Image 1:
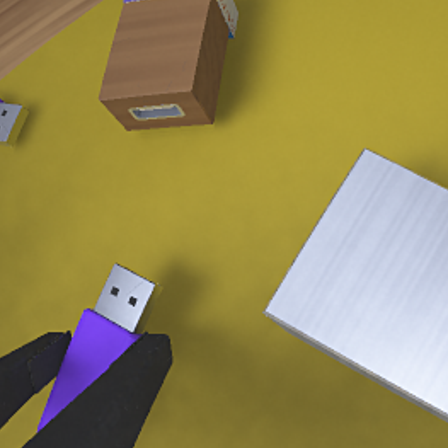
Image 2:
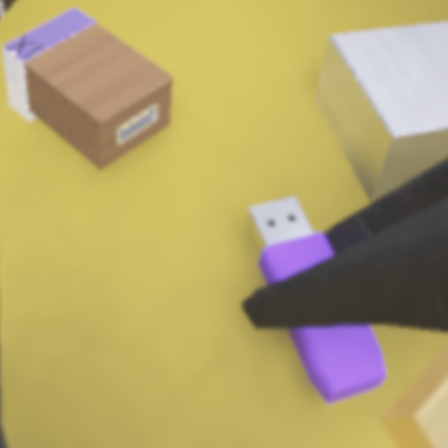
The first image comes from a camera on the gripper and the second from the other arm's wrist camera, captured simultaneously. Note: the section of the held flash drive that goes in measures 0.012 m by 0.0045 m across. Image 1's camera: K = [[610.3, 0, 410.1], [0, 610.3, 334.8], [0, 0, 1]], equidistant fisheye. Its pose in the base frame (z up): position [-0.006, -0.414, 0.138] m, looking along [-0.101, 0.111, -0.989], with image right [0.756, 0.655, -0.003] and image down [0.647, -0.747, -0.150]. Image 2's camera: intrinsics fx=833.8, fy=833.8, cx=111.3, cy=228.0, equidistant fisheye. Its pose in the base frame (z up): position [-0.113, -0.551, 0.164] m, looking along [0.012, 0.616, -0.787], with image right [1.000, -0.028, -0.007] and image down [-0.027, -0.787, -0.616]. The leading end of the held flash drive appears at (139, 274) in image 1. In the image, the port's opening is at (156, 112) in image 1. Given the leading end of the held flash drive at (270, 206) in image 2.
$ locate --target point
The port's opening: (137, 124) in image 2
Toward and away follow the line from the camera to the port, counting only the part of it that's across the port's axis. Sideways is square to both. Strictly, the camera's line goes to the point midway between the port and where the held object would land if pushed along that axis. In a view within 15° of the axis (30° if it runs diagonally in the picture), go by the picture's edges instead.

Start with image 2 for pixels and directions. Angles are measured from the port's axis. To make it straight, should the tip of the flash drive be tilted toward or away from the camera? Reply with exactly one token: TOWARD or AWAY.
TOWARD
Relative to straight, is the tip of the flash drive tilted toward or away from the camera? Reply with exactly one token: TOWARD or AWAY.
AWAY
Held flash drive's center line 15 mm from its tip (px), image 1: (111, 335)
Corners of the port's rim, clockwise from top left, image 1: (131, 110), (175, 105), (182, 114), (138, 118)
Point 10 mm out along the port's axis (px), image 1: (150, 148)
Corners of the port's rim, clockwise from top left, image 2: (119, 128), (155, 106), (154, 119), (119, 142)
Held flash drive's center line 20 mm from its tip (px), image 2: (304, 277)
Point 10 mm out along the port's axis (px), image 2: (164, 145)
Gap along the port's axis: 42.4 mm
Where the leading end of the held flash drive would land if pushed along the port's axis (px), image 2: (146, 111)
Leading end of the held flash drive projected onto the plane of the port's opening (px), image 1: (163, 106)
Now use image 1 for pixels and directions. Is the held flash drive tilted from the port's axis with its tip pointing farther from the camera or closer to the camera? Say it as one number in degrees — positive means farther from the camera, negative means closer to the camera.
-16
